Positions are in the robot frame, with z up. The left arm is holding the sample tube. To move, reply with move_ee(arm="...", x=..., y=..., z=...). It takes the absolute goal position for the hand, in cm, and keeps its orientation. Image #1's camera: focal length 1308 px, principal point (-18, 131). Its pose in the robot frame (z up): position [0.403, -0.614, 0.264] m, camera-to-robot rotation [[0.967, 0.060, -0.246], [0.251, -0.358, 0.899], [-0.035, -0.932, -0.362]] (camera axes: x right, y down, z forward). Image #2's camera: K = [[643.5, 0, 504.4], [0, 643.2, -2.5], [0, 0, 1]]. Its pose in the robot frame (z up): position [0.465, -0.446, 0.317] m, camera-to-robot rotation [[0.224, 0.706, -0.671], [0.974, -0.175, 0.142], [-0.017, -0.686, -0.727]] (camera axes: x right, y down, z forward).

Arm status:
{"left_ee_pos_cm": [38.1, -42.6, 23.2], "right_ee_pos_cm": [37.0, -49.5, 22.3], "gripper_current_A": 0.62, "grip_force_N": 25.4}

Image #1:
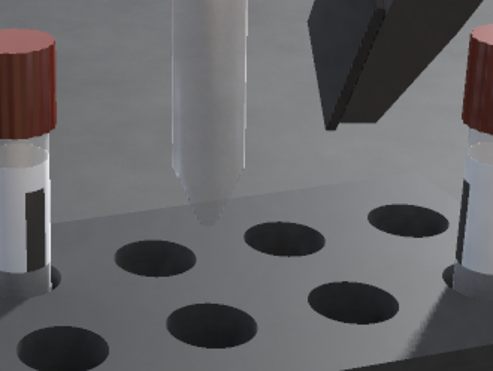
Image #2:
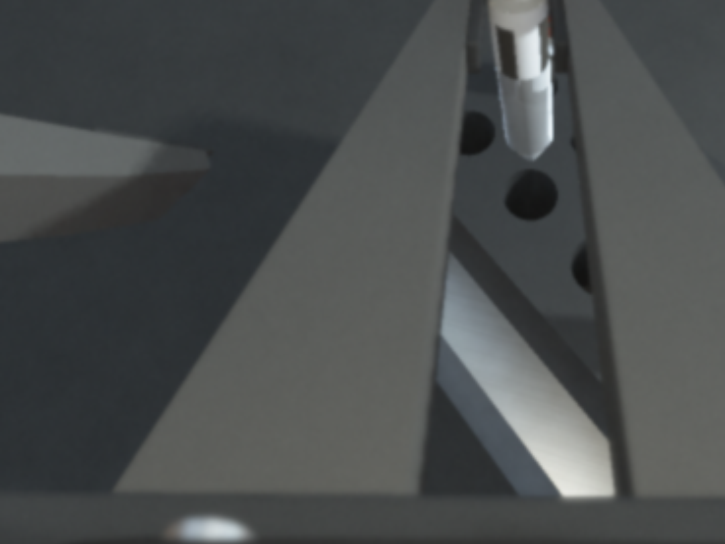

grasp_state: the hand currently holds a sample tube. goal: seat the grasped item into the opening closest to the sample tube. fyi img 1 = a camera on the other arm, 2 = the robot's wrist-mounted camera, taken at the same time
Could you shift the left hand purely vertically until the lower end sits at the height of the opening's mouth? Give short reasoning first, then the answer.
Now at [38.1, -42.6, 23.2]
Move by [0.0, 0.0, -1.8]
x: 38.1 + 0.0 = 38.1
y: -42.6 + 0.0 = -42.6
z: 23.2 - 1.8 = 21.4
Answer: move_ee(arm="left", x=38.1, y=-42.6, z=21.4)
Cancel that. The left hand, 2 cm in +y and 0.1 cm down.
move_ee(arm="left", x=38.1, y=-40.6, z=23.1)
